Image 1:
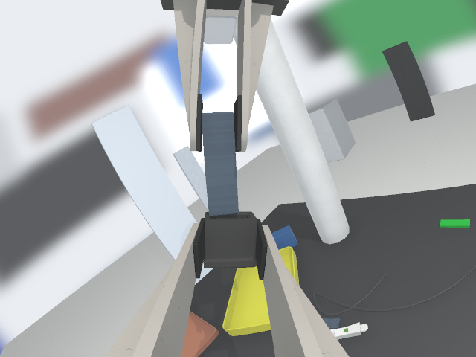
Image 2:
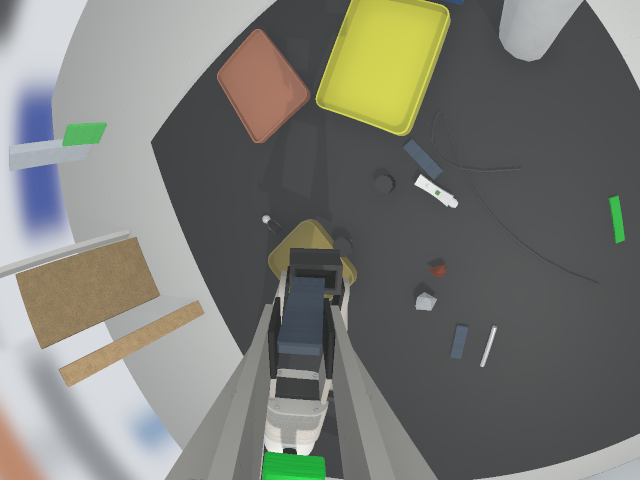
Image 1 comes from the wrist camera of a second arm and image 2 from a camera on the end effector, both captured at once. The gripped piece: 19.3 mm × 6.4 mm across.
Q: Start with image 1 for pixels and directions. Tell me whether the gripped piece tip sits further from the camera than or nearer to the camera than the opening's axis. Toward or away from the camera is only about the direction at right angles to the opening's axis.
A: Nearer
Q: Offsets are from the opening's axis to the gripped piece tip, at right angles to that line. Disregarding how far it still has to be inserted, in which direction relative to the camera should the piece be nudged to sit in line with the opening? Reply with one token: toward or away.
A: away
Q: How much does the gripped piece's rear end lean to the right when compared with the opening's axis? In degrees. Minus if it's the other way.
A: -4
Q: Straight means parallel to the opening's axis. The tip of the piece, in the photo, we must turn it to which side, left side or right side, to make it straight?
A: left
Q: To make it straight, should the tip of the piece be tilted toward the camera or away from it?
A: The tip should be tilted 6° toward the camera.
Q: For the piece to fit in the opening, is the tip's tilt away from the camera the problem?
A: Yes
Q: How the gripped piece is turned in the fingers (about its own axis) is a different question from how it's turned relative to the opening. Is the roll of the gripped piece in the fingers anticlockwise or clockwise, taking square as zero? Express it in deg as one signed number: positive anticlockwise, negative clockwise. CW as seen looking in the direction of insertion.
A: 0
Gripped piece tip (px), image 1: (223, 214)
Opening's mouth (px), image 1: (229, 215)
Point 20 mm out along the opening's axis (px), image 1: (230, 185)
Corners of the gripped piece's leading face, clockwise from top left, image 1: (210, 214), (236, 211), (237, 214), (210, 216)
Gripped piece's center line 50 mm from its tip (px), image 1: (218, 137)
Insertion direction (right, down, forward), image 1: [-0.02, 1.00, 0.10]
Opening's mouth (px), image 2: (315, 279)
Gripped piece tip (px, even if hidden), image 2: (309, 281)
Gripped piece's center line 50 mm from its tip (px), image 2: (302, 329)
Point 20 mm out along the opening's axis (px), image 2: (317, 292)
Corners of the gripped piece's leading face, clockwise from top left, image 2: (295, 277), (323, 278), (323, 285), (295, 283)
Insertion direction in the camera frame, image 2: [-0.05, -0.23, 0.97]
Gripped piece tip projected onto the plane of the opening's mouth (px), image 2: (309, 280)
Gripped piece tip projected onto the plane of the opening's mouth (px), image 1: (223, 215)
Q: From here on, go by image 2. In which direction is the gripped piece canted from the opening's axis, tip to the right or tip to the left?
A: Right
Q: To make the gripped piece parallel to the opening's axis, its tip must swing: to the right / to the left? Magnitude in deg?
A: Left, 5°
